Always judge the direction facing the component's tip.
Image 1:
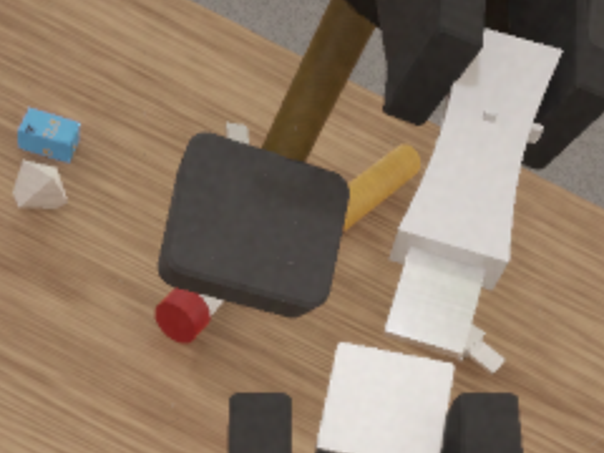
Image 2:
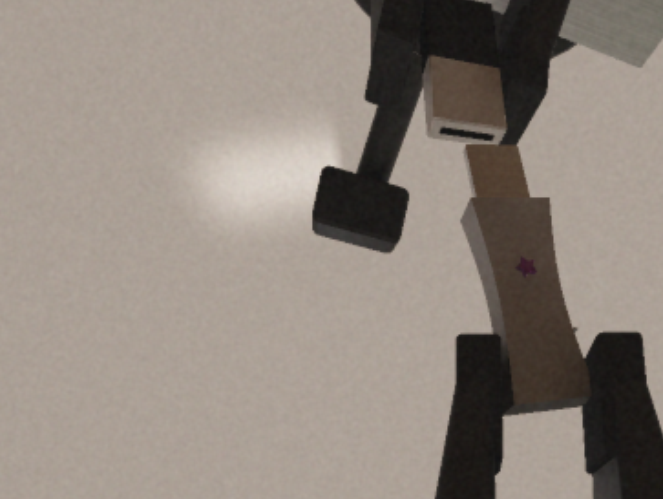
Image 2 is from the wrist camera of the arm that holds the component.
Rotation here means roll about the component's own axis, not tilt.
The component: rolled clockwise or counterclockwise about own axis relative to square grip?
Counterclockwise
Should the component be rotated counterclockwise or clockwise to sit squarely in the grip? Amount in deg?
16.7 degrees clockwise
